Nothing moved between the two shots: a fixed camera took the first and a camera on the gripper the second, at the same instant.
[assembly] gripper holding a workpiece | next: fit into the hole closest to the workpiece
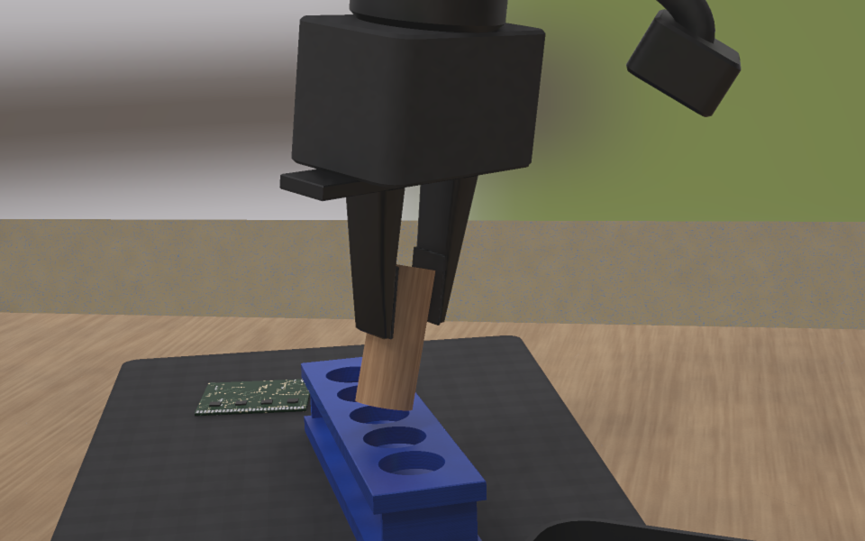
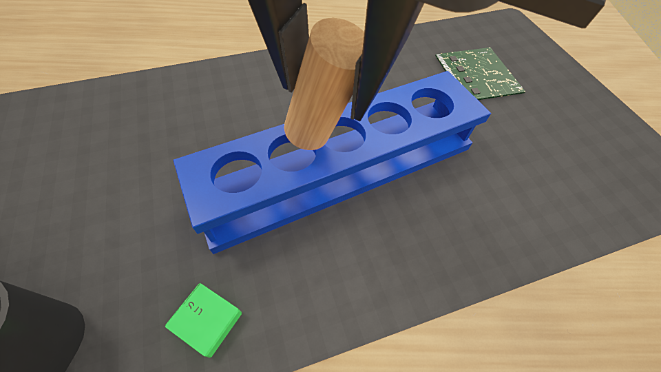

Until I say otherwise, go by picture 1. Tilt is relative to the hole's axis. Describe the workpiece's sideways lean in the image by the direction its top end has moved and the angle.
Right, 12.0°
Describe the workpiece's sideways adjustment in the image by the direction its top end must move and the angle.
Left, 12.0°
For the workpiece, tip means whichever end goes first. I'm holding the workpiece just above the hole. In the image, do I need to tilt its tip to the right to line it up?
Yes
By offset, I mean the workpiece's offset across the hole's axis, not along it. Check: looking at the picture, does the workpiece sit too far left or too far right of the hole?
Too far left
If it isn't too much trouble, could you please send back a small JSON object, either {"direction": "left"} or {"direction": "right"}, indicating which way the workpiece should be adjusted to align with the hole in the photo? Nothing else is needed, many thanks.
{"direction": "right"}
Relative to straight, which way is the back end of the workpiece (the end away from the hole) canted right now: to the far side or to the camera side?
Far side
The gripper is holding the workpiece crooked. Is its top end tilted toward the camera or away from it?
away
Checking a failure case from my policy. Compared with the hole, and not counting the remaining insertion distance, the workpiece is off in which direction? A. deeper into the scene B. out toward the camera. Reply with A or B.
A
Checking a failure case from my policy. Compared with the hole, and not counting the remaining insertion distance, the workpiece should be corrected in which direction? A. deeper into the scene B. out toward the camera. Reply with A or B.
B
